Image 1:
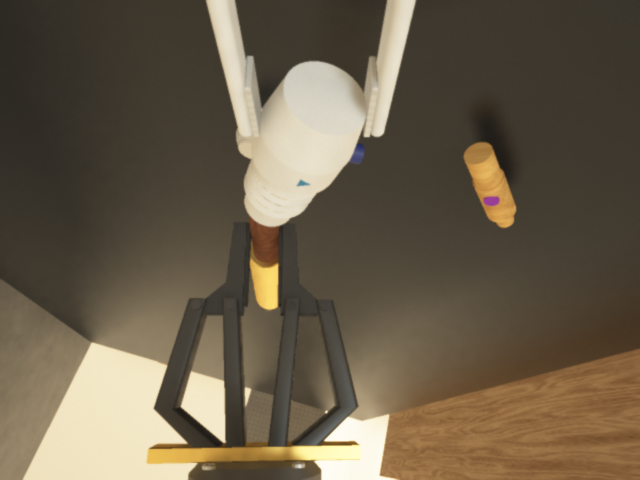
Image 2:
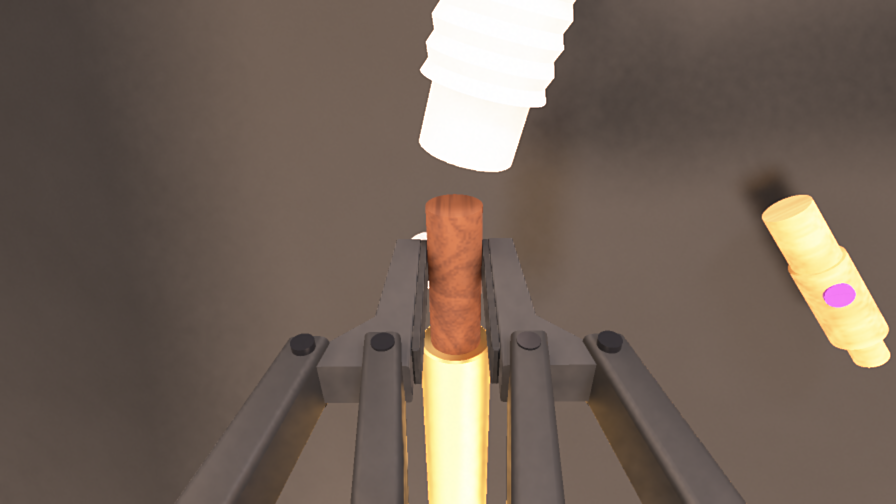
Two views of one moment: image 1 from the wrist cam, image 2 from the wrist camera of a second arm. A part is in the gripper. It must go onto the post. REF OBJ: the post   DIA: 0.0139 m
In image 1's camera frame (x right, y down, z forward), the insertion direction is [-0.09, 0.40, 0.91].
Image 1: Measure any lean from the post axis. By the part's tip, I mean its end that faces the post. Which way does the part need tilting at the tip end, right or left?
Right

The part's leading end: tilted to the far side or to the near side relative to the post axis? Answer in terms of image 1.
far side

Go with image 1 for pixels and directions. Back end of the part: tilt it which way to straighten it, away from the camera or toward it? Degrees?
Away from the camera, 2°

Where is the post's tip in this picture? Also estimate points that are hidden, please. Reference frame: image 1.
[264, 217]

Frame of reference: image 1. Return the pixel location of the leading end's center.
[269, 203]

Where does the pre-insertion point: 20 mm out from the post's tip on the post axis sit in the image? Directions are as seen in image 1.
[262, 196]

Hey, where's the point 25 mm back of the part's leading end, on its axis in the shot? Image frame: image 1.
[284, 175]

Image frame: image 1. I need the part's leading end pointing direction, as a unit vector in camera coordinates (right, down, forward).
[-0.33, 0.37, 0.87]

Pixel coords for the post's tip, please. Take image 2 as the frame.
[454, 205]

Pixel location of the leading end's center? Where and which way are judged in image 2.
[465, 152]

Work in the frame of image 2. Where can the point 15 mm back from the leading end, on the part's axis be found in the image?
[482, 87]

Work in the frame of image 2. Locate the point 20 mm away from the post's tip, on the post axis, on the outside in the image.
[453, 122]

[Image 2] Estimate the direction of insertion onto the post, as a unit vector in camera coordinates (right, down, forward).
[0.02, 0.88, 0.48]

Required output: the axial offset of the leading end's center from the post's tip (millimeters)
12.9 mm

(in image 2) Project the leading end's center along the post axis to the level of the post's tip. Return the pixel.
[465, 204]

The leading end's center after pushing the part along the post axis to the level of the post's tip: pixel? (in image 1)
[270, 216]
